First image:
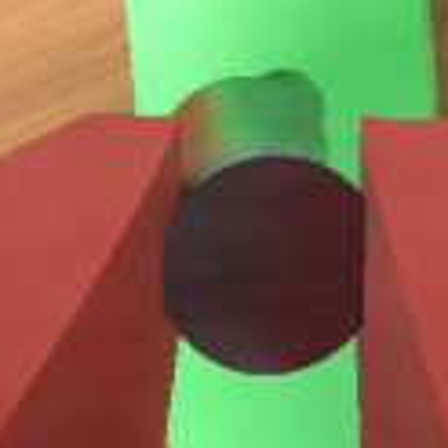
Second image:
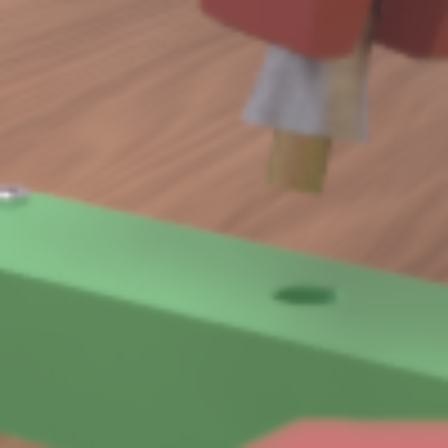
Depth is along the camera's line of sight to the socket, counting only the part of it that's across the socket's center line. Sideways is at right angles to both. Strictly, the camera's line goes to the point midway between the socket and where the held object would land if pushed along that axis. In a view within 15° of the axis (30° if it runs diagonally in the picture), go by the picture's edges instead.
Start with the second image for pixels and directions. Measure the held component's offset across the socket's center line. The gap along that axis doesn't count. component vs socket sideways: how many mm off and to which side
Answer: 1.7 mm, left

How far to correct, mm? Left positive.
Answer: -1.7 mm

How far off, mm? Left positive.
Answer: 1.7 mm

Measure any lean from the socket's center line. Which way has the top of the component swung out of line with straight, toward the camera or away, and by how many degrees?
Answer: Away from the camera, 12°

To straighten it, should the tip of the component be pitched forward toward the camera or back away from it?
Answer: The tip should be pitched back away from the camera.

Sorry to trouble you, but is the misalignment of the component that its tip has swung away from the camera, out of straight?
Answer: No

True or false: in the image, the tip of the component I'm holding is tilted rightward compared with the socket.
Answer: False

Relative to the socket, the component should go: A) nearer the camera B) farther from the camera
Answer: B
